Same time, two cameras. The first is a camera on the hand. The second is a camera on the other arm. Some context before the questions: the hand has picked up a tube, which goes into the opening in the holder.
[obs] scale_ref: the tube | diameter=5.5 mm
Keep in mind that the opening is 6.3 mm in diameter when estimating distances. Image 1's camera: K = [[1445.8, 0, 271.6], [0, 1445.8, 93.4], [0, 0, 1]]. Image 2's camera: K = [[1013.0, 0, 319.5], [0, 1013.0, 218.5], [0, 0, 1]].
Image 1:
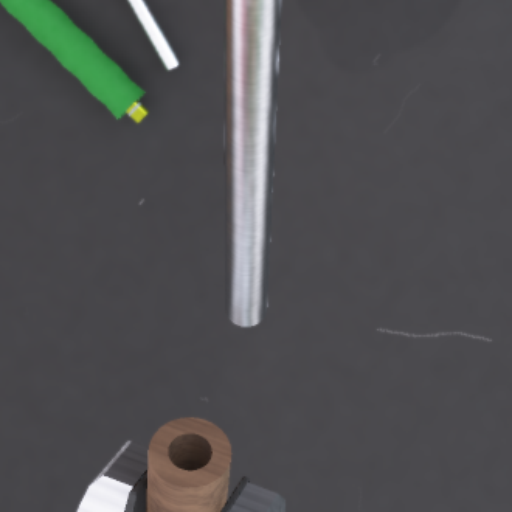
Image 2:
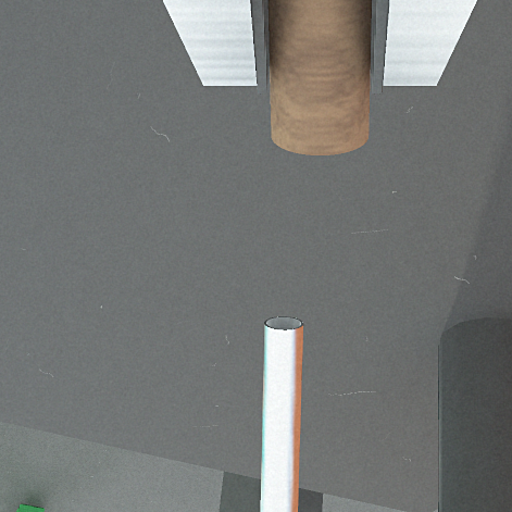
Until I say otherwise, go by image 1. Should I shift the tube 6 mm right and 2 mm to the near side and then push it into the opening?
Not yet. That move goes the wrong way. Swing the tube's back end 2.5 degrees right and 13.6 degrees to the far side, pivoting on its tip. Move the tube 6 mm left and 2 mm to the near side. Then push it straight in.
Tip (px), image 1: [246, 307]
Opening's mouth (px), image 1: [190, 451]
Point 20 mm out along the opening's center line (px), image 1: [196, 363]
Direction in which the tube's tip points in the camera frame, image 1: [-0.02, 0.58, 0.81]
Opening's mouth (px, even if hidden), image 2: [319, 135]
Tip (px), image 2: [283, 323]
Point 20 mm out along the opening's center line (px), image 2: [319, 275]
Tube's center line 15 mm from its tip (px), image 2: [281, 422]
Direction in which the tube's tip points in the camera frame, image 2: [0.03, -0.97, -0.25]
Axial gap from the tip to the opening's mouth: 30 mm
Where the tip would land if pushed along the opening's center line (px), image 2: [279, 123]
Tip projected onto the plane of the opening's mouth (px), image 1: [232, 444]
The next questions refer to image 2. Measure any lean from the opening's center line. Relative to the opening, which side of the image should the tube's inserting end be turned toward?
Left
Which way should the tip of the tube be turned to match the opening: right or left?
Left
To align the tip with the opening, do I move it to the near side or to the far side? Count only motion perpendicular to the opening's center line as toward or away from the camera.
Near side
